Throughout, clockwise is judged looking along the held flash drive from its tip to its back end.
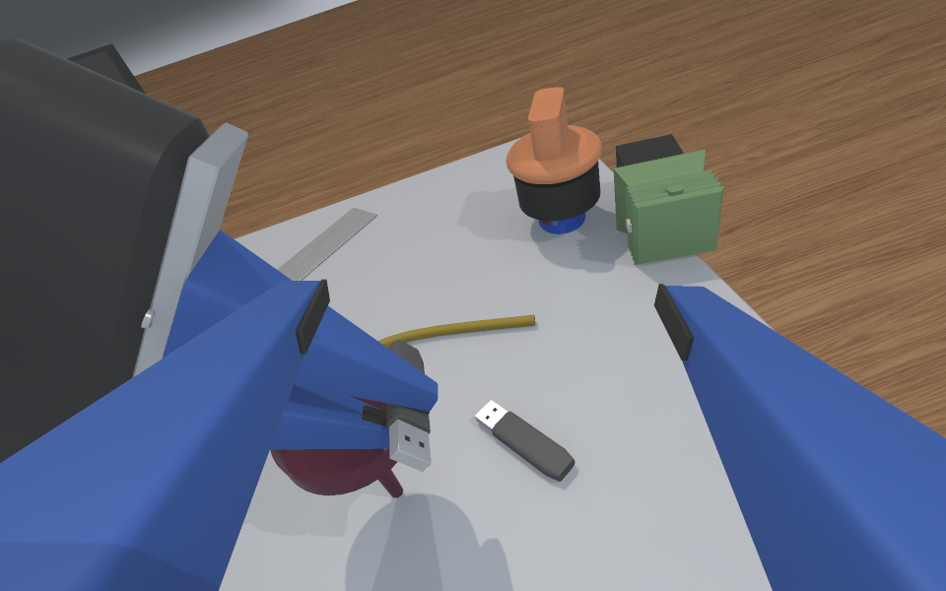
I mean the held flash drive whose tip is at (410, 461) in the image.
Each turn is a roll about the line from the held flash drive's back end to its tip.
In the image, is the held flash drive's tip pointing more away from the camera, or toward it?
Toward
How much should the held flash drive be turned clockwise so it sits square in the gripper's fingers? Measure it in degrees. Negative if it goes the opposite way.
-12.4
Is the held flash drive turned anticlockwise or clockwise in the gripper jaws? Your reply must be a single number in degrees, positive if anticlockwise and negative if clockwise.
-12.4
